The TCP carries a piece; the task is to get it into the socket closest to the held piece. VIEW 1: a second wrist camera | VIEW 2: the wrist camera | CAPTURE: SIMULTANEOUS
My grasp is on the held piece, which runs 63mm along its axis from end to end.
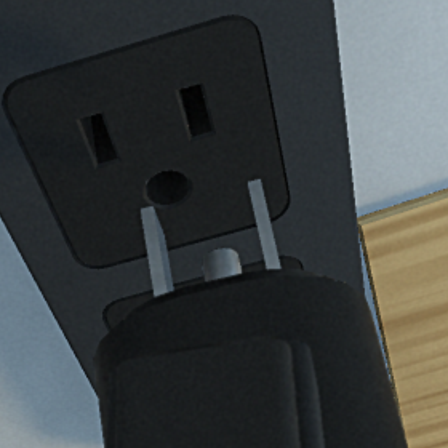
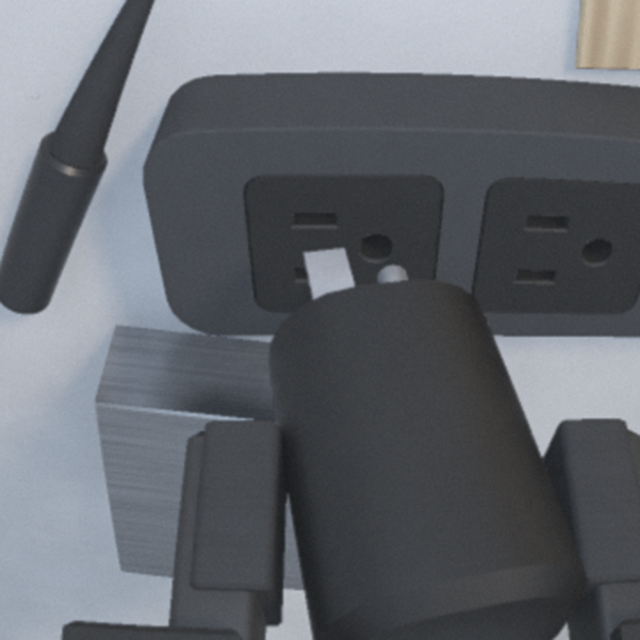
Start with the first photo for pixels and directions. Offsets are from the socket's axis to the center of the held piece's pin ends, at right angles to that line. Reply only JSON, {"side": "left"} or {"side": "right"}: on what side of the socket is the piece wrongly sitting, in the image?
{"side": "right"}
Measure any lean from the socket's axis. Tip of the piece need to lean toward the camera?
No
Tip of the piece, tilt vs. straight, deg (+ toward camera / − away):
10°
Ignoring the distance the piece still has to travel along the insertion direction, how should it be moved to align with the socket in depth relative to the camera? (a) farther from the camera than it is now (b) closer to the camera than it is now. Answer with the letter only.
b
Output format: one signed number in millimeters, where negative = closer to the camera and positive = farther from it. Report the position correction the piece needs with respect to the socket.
-1.6
